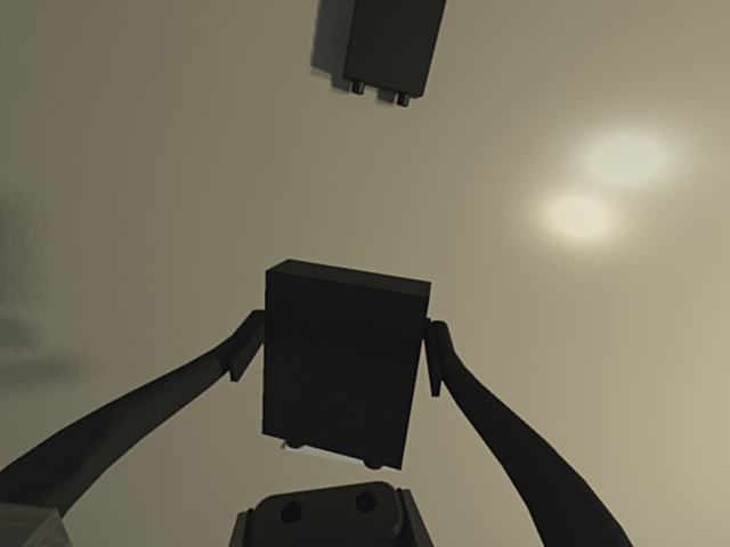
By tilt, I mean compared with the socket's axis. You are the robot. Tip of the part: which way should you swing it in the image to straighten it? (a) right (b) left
a
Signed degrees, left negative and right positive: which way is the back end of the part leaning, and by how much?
+4.8°
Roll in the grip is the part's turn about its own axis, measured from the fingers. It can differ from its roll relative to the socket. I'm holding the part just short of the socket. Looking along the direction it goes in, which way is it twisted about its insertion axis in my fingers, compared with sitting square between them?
Clockwise
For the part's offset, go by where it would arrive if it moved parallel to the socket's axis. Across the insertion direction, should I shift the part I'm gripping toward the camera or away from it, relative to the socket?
I should shift it away from the camera.
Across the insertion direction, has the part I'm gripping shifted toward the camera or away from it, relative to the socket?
It has shifted toward the camera.
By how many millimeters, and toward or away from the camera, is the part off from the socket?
1.4 mm toward the camera.
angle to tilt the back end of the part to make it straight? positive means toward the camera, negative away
+4.0°
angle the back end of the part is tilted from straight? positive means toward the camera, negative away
-4.0°
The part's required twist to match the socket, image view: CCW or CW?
CCW
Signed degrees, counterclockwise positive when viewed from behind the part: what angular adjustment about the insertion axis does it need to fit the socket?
+22.0
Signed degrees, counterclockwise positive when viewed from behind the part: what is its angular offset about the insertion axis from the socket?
-22.0
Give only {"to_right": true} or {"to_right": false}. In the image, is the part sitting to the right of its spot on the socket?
{"to_right": true}
